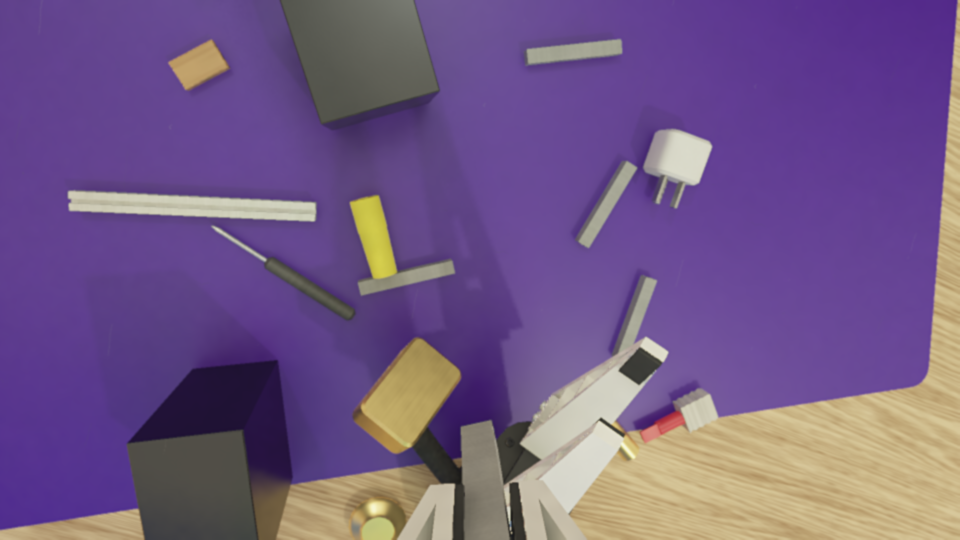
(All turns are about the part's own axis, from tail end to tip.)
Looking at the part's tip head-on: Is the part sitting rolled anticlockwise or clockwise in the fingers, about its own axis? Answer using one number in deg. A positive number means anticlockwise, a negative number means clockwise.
-9
